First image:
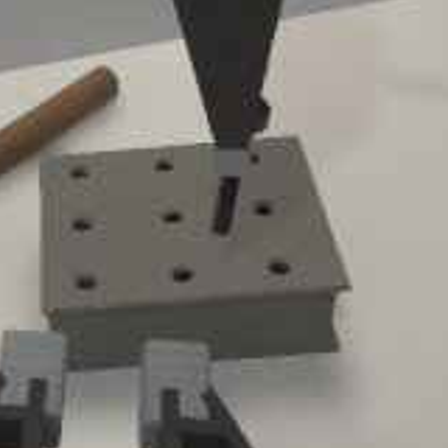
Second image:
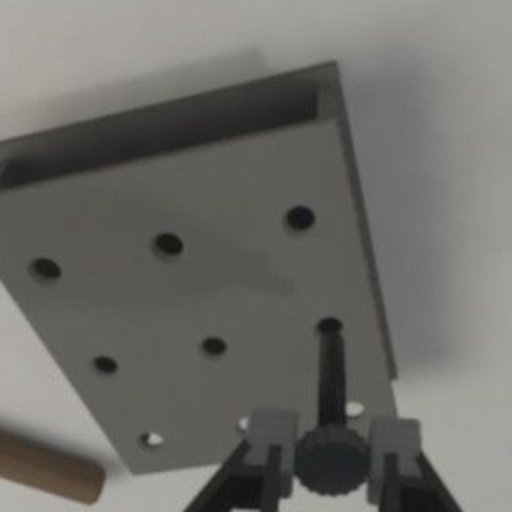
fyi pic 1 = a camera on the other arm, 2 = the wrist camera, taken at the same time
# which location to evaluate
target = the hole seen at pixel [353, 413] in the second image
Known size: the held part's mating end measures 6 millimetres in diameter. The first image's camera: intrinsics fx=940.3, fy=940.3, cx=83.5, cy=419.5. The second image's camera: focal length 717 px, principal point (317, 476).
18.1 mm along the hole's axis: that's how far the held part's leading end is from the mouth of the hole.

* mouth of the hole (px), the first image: (85, 281)
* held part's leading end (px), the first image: (220, 230)
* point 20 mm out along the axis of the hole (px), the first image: (81, 230)
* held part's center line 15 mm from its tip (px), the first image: (228, 189)
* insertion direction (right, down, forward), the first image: [0.07, 0.67, 0.74]
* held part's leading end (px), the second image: (331, 342)
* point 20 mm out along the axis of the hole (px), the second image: (353, 466)
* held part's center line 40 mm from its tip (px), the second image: (332, 461)
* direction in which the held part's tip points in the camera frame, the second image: [0.01, -0.70, 0.72]
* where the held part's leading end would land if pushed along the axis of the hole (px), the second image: (332, 292)
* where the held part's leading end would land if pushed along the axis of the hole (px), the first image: (218, 276)
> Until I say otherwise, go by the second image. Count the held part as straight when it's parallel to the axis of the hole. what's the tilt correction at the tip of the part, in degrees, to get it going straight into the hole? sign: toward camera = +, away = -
+7°
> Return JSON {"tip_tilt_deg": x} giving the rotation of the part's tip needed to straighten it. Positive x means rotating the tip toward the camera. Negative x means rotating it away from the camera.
{"tip_tilt_deg": 7}
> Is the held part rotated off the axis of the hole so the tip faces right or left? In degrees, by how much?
left, 1 degree
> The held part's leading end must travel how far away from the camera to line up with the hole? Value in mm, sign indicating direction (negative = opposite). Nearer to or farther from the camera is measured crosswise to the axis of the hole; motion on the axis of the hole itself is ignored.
42.3
